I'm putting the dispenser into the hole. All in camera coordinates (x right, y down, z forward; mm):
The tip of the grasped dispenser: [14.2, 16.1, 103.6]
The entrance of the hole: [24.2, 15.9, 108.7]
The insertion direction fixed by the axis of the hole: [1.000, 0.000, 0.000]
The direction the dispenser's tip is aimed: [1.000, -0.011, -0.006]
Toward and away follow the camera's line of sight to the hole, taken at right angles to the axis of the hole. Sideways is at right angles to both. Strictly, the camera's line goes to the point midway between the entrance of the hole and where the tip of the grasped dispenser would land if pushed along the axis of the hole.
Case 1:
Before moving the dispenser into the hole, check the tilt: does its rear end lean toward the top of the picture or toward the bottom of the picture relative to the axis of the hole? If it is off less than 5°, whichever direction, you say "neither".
neither
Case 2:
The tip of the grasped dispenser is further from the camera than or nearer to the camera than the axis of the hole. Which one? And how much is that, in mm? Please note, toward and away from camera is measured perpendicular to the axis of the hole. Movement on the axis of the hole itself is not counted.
nearer, 5.0 mm
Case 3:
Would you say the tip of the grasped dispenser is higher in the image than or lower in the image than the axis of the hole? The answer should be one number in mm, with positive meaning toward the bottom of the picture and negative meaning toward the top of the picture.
1.0
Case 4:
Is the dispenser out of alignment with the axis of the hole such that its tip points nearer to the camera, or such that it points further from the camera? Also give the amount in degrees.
0°
